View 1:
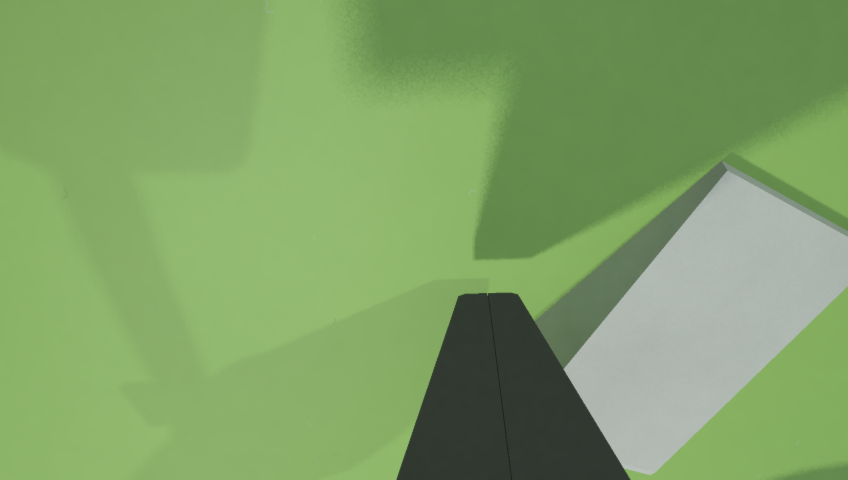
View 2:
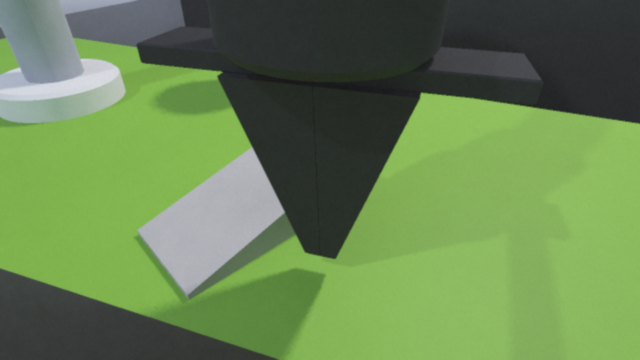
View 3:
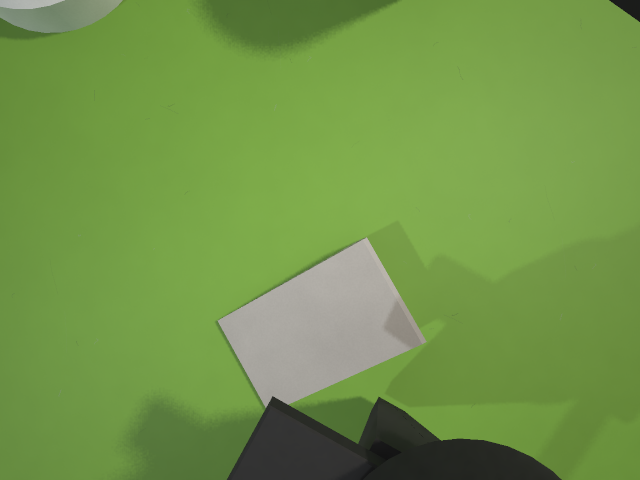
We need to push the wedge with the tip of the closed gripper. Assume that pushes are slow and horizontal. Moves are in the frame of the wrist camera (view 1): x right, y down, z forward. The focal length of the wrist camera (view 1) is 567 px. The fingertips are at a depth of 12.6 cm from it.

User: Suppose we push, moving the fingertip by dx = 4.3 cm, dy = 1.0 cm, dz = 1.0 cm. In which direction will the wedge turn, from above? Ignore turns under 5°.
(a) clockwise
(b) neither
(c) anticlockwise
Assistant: a

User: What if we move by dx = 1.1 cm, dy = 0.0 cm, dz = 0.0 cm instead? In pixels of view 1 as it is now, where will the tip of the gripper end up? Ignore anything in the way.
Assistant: (536, 300)

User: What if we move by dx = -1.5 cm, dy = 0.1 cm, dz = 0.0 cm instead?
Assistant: (418, 307)

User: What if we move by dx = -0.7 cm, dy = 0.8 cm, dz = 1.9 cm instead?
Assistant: (450, 322)
